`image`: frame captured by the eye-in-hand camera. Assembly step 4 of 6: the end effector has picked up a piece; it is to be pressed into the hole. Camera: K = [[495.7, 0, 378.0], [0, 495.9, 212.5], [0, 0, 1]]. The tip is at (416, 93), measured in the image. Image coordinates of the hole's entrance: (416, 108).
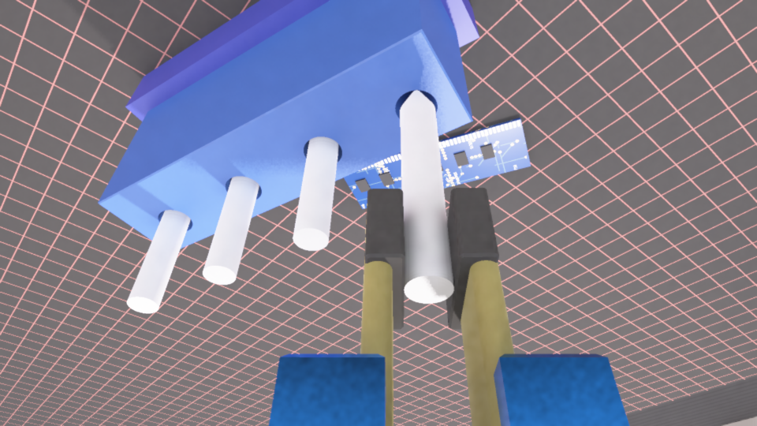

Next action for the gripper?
Move the piece 6 mm away from the viewer. Then push it straight in.
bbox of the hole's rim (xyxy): [395, 90, 437, 125]
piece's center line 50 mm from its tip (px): (425, 227)
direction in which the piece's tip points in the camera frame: [0.02, -0.74, 0.68]
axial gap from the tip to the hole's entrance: 2 mm
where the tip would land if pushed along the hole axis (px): (416, 90)
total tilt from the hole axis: 0°
